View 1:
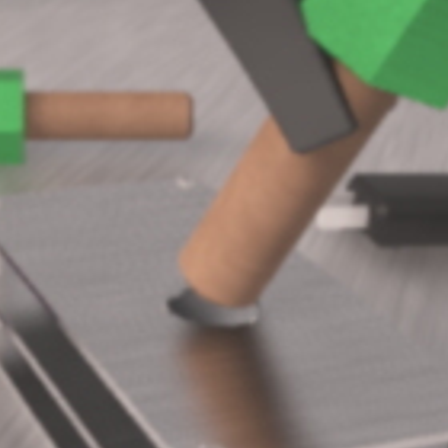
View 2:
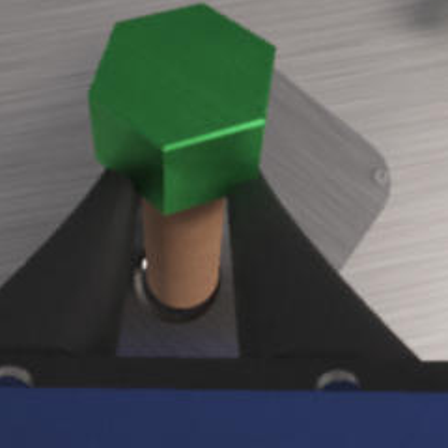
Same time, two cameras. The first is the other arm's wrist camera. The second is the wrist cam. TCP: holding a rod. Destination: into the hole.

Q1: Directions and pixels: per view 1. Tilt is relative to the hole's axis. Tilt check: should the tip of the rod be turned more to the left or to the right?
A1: right
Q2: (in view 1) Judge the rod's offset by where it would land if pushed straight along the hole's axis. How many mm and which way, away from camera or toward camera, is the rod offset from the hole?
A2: 1.1 mm toward the camera.
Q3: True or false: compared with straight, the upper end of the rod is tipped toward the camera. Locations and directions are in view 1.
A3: True
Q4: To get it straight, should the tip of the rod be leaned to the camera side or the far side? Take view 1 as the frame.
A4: Lean it 11° to the camera side.
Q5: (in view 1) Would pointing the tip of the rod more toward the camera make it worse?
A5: No
